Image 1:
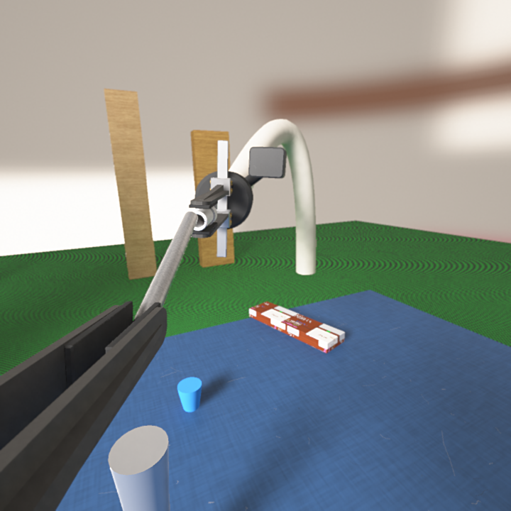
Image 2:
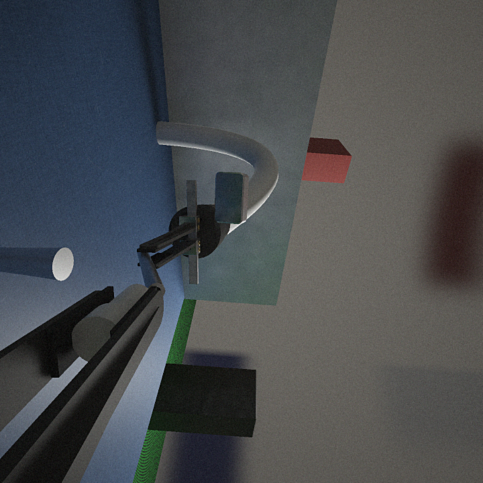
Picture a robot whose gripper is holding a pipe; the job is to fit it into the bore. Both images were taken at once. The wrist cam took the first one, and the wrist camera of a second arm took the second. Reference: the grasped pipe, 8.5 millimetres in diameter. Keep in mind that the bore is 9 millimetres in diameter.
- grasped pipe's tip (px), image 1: [191, 217]
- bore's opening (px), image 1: [197, 221]
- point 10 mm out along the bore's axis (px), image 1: [194, 223]
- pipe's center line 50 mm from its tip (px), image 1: [168, 269]
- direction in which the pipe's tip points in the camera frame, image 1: [0.05, -0.61, 0.79]
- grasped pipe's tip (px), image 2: [156, 291]
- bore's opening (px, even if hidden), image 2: [137, 297]
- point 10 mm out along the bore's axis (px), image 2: [145, 289]
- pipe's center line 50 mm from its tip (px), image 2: [147, 267]
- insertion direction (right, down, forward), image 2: [0.02, 0.17, -0.99]
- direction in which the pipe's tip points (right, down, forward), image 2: [0.39, 0.14, -0.91]
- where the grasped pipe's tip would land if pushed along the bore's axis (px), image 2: [148, 300]
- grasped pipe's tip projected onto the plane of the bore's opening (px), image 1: [195, 214]
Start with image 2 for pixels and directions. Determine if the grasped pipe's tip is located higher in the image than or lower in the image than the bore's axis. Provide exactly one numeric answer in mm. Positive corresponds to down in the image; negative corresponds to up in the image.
+2
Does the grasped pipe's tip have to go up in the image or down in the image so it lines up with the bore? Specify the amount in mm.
up, 2 mm
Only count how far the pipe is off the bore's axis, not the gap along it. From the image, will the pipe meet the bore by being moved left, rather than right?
Yes
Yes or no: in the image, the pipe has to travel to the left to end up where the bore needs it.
Yes
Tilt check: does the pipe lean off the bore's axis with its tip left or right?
right
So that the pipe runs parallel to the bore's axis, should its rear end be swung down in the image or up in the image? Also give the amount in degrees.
up, 1°
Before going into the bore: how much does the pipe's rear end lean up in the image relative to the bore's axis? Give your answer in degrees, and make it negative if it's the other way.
-1
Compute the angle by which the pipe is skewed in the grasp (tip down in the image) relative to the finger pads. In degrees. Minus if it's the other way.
-1
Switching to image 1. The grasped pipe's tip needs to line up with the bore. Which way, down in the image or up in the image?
down
